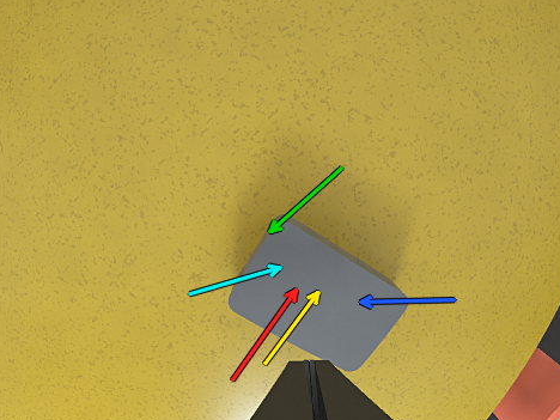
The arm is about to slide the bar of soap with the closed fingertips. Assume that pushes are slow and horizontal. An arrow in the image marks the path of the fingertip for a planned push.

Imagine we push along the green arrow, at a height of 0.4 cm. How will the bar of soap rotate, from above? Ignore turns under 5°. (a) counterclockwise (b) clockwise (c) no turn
a
